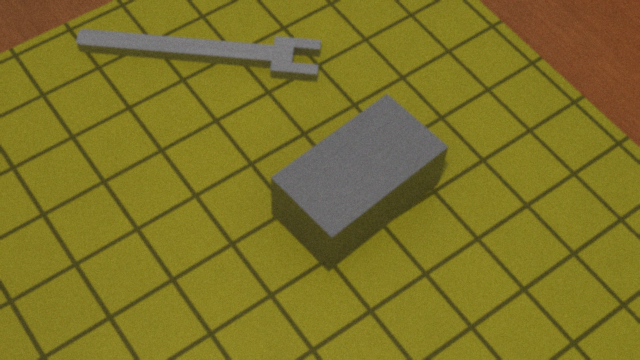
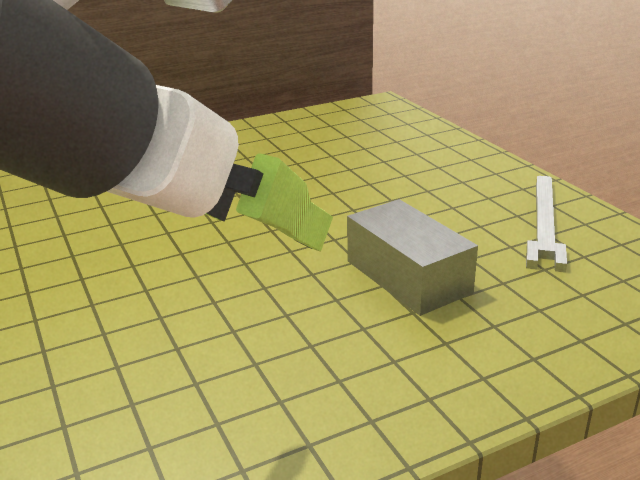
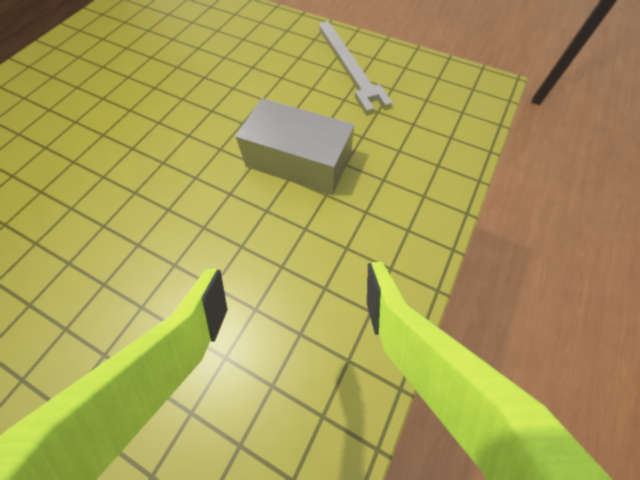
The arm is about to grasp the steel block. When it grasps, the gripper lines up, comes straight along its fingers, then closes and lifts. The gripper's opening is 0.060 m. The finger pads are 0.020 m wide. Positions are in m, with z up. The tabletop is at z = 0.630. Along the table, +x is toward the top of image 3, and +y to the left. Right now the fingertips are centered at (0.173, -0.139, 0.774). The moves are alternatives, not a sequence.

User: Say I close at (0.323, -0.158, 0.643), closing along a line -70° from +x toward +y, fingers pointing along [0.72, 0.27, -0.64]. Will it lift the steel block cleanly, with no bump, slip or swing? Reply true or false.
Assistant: false

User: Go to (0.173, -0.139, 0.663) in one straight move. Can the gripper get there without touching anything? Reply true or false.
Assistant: true

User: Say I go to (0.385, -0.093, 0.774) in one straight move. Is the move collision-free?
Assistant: Yes
